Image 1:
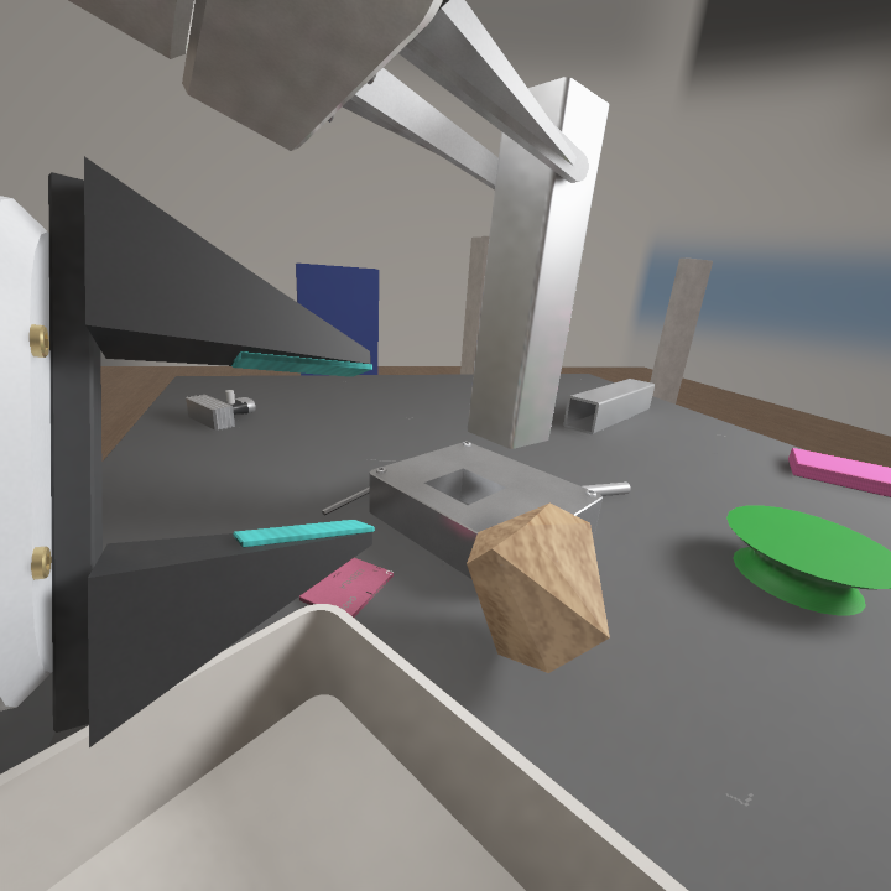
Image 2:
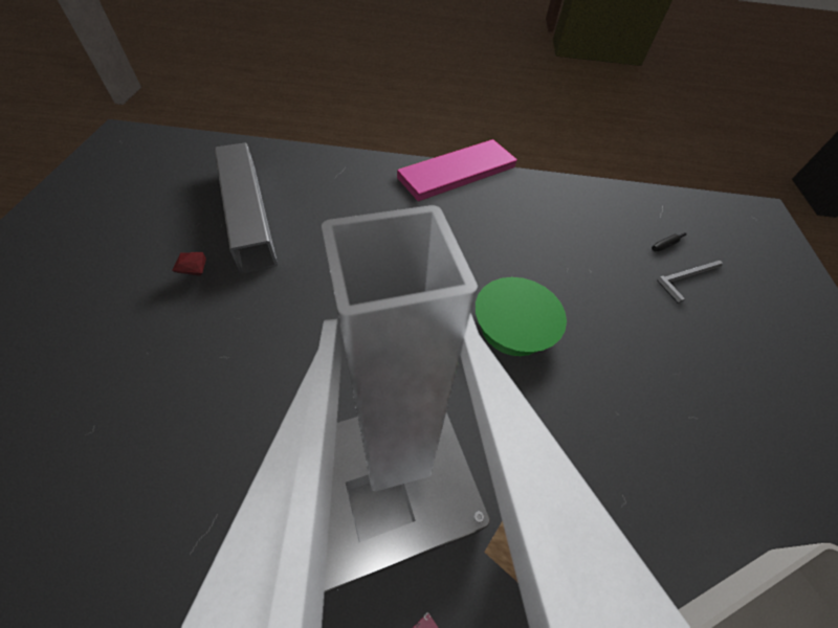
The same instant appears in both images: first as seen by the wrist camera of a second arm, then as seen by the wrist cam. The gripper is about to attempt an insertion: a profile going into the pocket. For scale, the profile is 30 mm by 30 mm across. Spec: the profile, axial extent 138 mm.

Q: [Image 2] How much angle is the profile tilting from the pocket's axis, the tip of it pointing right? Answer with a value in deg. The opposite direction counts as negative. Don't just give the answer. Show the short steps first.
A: Tip at (395, 453)
50 mm back along its center line: (395, 412)
If it were straight, that would be at (397, 416)
The difference has a component of 1.7 px left
At about 2.49 px/mm, that's 1.7 / 2.49 = 0.7 mm
Its top leans asin(0.7 / 50) = 1° that way, so its tip points right
Answer: 1

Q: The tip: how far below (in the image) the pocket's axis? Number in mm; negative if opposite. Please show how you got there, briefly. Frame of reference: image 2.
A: Tip at (395, 453), pocket at (379, 501)
Gap along the axis ≈ 28.5 mm
Pushed straight in, it lands at (394, 468)
Its miss has a component of 33.0 px up in the image
Scale that way ≈ 1.94 px/mm
Offset = 33.0 / 1.94 = 17.0 mm
Answer: -17.0

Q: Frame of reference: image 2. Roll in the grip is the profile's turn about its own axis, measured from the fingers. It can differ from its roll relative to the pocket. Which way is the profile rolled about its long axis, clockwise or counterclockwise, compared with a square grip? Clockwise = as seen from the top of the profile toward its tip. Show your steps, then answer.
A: Across its tip, its midline runs from (366, 461) to (424, 446)
Square in the fingers, that would run from (365, 456) to (425, 450)
So it's rolled about 10° counterclockwise
Answer: Counterclockwise

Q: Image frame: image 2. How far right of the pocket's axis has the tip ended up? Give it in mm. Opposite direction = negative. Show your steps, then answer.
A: Tip at (395, 453), pocket at (379, 501)
Gap along the axis ≈ 28.5 mm
Pushed straight in, it lands at (394, 468)
Its miss has a component of 13.9 px right
Scale that way ≈ 1.83 px/mm
Offset = 13.9 / 1.83 = 7.6 mm
Answer: 7.6

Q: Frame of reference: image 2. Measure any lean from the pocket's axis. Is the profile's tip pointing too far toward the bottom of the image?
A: Yes

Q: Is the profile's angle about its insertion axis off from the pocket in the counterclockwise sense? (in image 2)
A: No.
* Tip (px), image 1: (507, 435)
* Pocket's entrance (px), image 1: (465, 485)
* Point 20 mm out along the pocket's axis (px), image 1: (468, 449)
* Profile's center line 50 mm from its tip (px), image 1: (522, 331)
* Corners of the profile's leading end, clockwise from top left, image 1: (464, 430), (504, 423), (550, 439), (511, 449)
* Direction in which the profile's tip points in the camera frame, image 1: [-0.09, 0.94, 0.33]
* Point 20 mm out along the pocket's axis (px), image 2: (378, 493)
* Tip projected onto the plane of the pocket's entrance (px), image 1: (501, 486)
